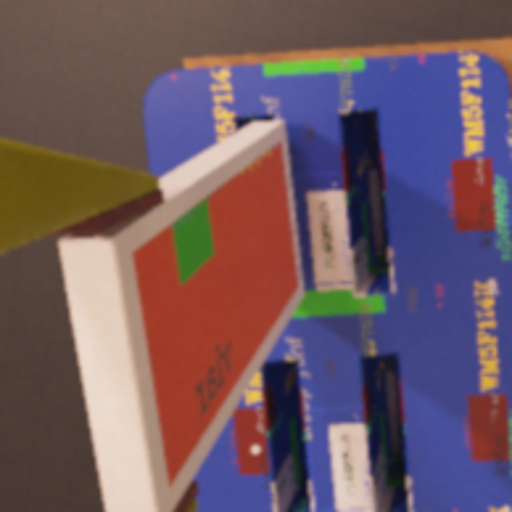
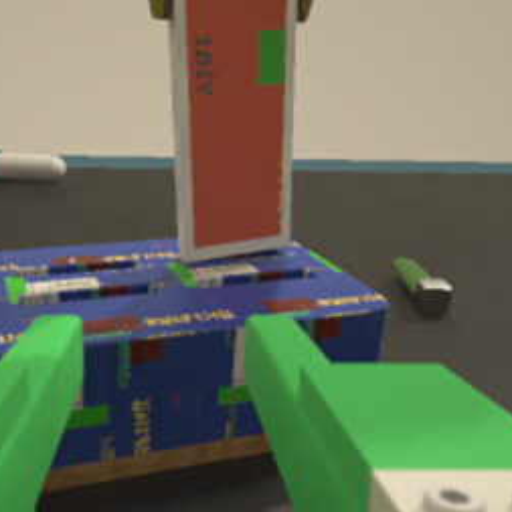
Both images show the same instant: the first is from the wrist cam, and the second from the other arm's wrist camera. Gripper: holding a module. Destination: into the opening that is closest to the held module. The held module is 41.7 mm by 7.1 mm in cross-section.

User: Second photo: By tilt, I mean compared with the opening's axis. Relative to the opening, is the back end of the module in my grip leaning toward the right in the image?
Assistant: No
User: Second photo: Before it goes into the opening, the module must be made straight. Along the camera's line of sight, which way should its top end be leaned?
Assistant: Away from the camera
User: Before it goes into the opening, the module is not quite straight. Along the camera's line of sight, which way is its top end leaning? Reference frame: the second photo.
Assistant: Toward the camera
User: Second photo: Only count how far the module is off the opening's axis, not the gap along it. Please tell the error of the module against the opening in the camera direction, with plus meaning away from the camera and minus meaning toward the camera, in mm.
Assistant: -4 mm
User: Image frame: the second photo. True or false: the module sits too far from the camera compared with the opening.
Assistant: False
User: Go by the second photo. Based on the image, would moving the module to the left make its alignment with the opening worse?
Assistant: No
